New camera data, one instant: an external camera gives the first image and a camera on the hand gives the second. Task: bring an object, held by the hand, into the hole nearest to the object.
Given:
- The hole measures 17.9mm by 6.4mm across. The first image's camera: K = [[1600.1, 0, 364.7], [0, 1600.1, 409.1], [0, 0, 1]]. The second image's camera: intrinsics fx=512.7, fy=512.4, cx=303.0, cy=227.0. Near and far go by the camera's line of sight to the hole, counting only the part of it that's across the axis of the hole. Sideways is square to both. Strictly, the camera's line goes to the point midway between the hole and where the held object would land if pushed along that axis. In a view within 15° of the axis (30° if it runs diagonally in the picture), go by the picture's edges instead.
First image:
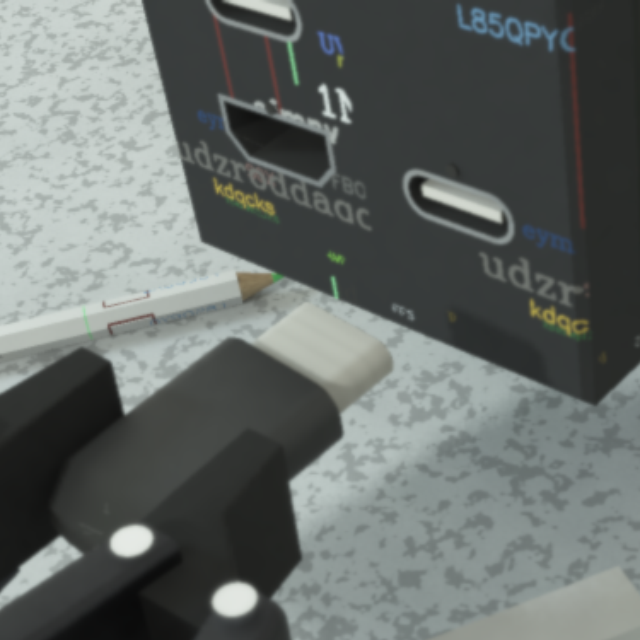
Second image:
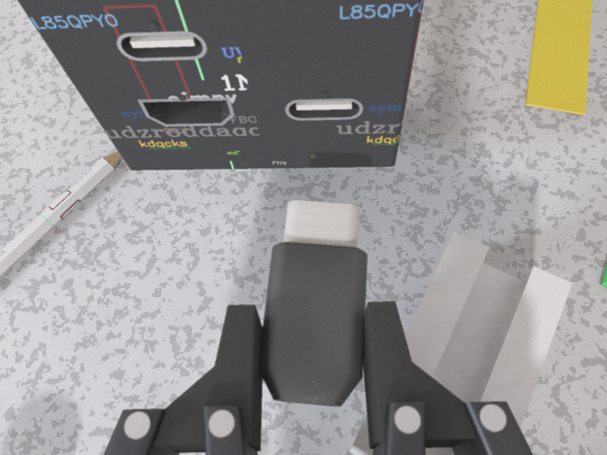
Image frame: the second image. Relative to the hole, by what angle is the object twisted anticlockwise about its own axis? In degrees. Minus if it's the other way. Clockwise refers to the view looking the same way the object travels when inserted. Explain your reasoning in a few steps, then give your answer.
Across its leading end, its midline runs from (288, 203) to (359, 208)
Matched to the hole, that would run from (288, 204) to (359, 208)
So it's rolled about 2° clockwise
So: -2

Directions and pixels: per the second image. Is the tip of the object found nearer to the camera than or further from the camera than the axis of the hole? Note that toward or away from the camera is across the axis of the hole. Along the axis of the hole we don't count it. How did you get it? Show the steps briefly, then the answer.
The second image: leading end at (323, 206), hole at (324, 109)
The first image: leading end at (348, 336), hole at (457, 206)
Let g be the gap along the axis, d the offset away from the second image's camera, and s the offset to the right in the second image
s ≈ 0.1 mm
In the second image it looks 22.8 mm out along the axis: 0.77 g + 0.63 d = 22.8
In the first image it looks 4.6 mm across the axis (down is positive): 0.7 d + 0.72 s = 4.6
Solving: g = 24.3 mm, d = 6.5 mm
So: Further

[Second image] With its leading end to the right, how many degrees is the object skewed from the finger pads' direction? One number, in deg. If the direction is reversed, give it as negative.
6

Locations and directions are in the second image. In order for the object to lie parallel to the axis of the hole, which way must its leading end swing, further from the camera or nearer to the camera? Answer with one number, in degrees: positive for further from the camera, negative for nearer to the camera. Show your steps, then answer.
If it were straight, the object would be seen about 61° from end-on
It's seen about 65° from end-on
Its tail end leans 65 - 61 = 4° further from the camera, so its leading end points nearer to the camera
So: 4
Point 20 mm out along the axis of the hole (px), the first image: (362, 280)
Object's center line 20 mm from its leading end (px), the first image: (238, 422)
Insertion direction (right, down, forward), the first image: [0.65, -0.56, 0.52]
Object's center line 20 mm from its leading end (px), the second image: (317, 285)
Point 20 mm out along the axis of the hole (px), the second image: (323, 177)
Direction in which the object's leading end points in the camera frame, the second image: [0.09, -0.92, 0.39]
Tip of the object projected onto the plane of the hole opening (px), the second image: (324, 125)
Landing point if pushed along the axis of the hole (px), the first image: (461, 244)
